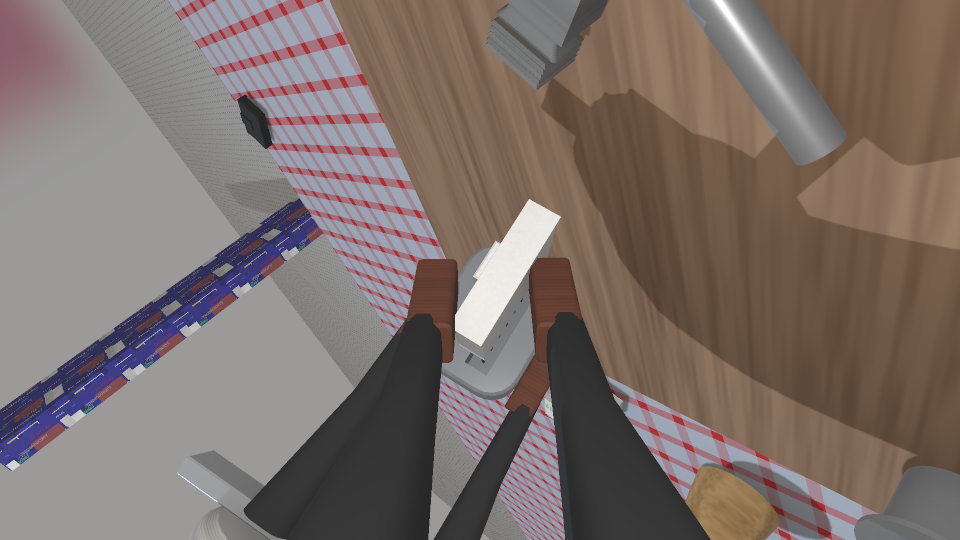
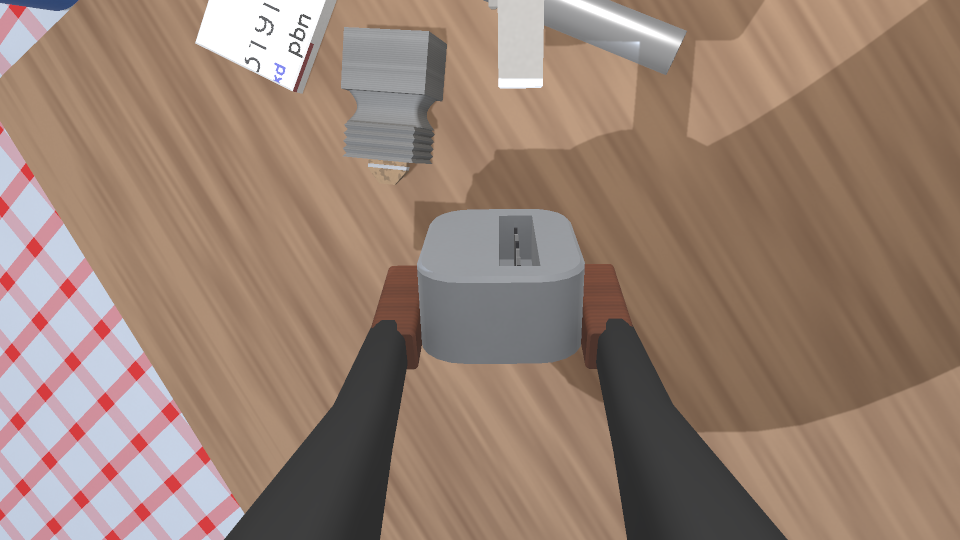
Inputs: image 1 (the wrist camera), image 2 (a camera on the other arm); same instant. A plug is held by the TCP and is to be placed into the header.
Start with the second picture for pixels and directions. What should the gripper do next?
It's lined up and straight, so guide it straight in.

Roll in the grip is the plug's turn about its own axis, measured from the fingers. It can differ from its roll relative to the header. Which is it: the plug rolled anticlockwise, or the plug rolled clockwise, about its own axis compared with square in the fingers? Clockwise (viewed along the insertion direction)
clockwise

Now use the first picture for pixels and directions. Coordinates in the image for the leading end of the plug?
[504, 300]

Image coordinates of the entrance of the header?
[502, 324]

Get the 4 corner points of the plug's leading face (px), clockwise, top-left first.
[522, 243], [547, 257], [484, 360], [458, 345]

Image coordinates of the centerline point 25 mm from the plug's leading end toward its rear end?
[505, 270]

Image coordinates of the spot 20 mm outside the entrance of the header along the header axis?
[503, 308]

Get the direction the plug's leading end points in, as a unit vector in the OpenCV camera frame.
[0.02, 0.28, 0.96]

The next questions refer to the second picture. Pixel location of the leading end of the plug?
[517, 79]

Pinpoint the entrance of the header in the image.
[517, 237]

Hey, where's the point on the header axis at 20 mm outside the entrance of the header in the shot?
[517, 132]

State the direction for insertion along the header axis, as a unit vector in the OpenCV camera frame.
[0.02, 0.92, 0.38]

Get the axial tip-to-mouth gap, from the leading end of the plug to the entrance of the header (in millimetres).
29.0 mm

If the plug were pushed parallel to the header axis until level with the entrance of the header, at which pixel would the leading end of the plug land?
[517, 238]

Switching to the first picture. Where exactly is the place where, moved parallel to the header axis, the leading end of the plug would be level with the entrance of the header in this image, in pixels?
[502, 324]
